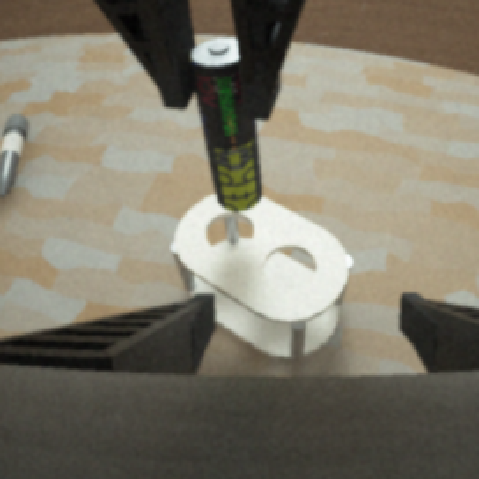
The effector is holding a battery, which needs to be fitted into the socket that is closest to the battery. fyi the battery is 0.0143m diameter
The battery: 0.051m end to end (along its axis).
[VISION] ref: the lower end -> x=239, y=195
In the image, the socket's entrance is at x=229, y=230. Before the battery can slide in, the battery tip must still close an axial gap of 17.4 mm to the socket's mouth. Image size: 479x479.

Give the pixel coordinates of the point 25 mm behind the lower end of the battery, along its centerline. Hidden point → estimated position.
x=230, y=132

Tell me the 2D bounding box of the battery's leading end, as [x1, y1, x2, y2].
[216, 178, 262, 212]

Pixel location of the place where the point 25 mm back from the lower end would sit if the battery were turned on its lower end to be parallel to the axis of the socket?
x=232, y=132

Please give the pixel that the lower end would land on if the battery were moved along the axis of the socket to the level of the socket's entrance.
x=243, y=230

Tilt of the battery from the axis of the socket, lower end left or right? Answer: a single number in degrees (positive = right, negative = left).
+1
